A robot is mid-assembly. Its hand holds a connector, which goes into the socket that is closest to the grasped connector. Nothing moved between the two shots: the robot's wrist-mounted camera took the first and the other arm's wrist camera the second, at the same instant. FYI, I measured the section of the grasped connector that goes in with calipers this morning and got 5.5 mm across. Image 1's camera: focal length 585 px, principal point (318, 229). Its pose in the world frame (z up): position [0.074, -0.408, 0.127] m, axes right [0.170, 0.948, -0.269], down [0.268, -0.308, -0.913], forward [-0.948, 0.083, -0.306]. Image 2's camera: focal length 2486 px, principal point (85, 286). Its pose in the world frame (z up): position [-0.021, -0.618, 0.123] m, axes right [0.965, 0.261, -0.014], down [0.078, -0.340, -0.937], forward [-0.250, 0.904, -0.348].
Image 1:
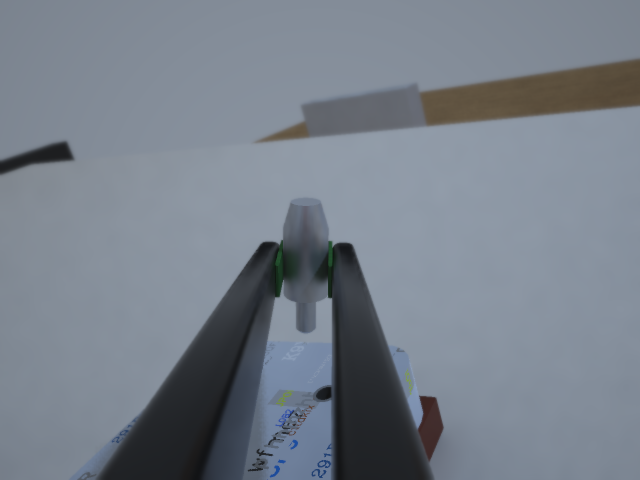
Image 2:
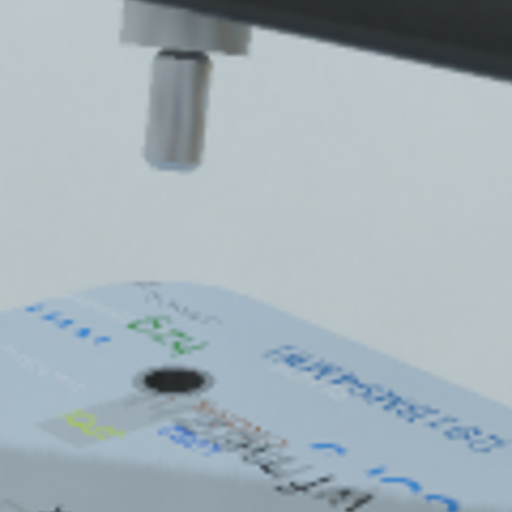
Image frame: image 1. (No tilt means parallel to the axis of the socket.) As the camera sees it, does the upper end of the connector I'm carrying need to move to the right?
No

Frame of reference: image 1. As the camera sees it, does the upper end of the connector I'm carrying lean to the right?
Yes
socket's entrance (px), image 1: (326, 393)
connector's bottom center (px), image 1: (305, 330)
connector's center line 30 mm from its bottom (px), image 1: (305, 226)
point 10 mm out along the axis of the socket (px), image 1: (316, 363)
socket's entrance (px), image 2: (173, 381)
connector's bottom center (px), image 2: (171, 170)
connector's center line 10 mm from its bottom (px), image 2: (182, 61)
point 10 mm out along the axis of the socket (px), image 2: (173, 282)
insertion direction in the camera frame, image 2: [0.01, 0.94, 0.35]
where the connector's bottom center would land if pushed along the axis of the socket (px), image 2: (172, 380)
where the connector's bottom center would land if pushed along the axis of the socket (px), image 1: (326, 393)

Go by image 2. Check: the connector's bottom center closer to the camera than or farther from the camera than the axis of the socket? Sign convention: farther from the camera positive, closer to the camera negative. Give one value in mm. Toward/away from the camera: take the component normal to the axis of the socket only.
0.1

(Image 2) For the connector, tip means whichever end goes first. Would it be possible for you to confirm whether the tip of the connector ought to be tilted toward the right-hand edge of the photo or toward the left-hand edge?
It ought to be tilted toward the right-hand edge.

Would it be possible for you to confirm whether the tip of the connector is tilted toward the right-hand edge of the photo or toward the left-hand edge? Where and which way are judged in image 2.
It is tilted toward the left-hand edge.
